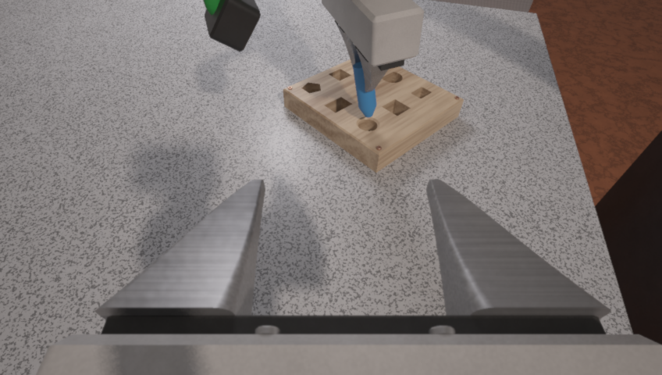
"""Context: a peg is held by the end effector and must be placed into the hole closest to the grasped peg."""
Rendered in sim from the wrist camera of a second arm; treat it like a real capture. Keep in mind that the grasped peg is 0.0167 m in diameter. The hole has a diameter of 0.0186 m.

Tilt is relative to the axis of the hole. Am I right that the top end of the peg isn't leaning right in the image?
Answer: Yes
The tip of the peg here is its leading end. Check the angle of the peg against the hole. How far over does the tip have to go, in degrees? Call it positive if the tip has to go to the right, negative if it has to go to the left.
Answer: -13.0°
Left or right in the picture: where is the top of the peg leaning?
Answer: Left
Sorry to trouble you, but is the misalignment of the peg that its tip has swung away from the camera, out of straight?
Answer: No
